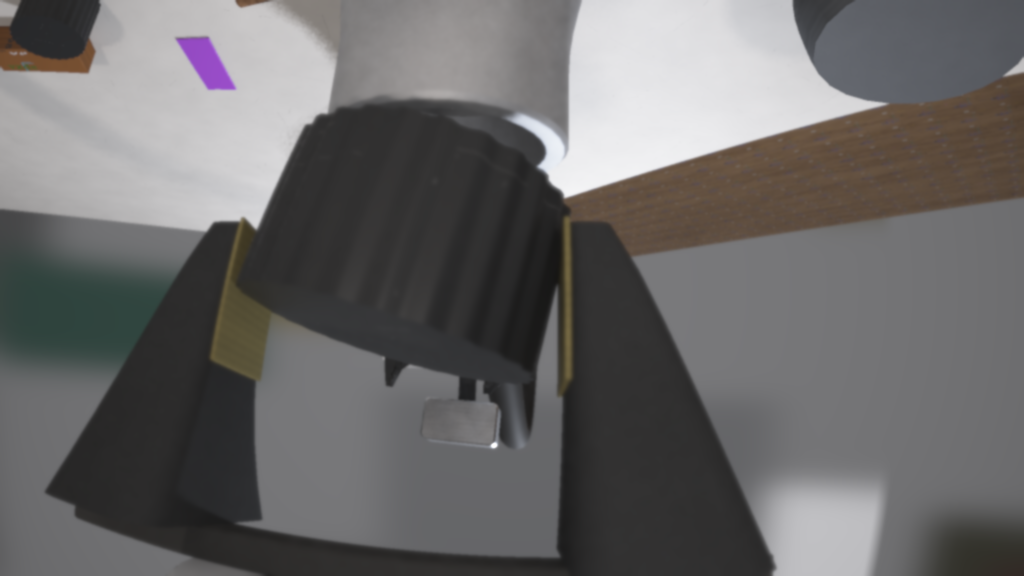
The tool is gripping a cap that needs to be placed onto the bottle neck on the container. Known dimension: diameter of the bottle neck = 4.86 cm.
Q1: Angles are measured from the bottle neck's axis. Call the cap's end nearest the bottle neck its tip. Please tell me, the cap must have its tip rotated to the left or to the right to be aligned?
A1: To the left.
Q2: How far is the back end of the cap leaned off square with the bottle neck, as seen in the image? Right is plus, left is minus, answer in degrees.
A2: -13.8°
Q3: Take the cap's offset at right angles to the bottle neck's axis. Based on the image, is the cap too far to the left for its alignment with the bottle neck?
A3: Yes
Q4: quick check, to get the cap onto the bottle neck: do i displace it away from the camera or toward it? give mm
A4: away from the camera, 1.6 mm
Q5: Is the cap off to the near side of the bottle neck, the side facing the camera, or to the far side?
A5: near
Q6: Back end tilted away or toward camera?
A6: toward
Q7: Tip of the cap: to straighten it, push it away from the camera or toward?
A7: Toward
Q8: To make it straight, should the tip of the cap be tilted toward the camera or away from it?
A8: The tip should be tilted 9.2° toward the camera.
